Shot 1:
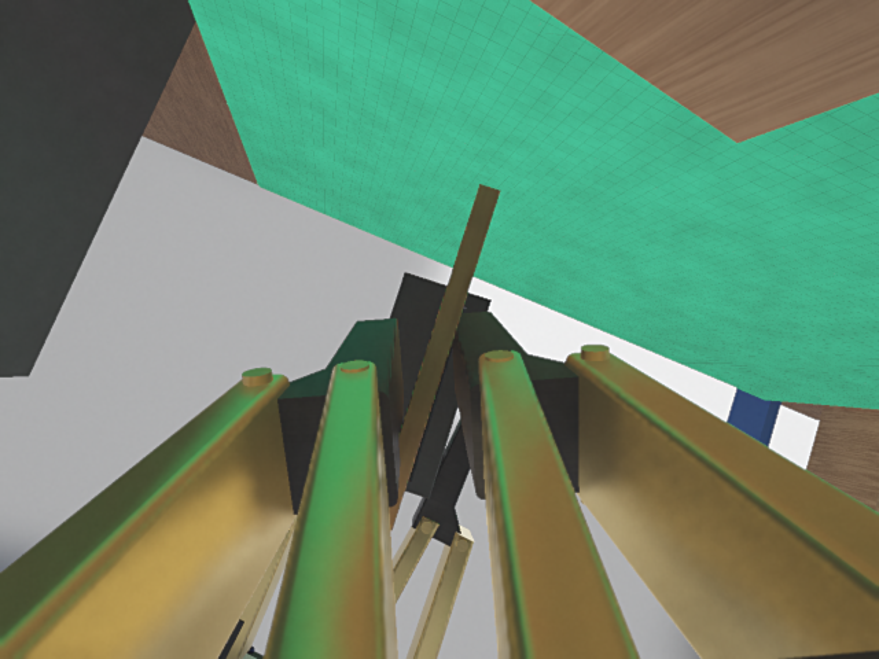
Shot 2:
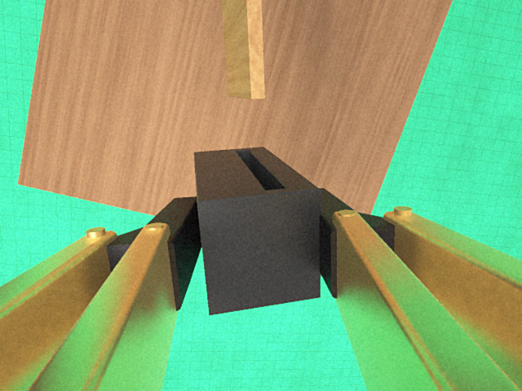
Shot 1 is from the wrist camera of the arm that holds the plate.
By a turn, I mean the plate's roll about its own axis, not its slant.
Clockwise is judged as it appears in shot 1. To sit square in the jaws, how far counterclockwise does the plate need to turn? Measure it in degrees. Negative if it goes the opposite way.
22
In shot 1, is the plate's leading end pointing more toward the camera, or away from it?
away
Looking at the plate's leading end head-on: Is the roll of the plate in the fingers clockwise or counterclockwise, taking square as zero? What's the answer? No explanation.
counterclockwise
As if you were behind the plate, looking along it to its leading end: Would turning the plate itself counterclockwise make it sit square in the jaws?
yes
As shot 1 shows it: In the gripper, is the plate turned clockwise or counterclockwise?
clockwise
